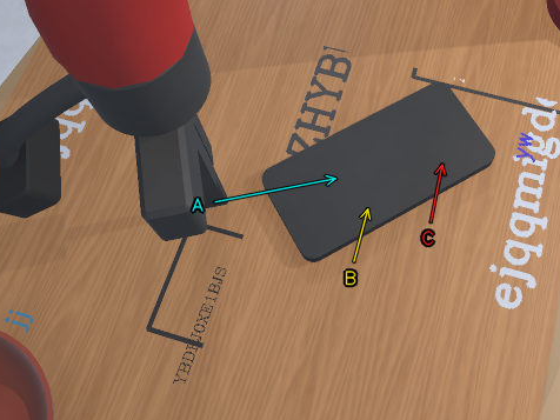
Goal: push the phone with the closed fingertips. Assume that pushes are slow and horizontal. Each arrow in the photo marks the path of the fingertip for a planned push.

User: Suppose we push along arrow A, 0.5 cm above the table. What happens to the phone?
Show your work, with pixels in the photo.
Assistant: The push goes from (214, 202) to (335, 178).
In the photo, it goes mostly right.
The center of mass is at (378, 167).
The push's line passes through the center of mass.
Pushing right, through the center of mass, slides it with almost no turn.
Answer: It slides along with almost no turn.
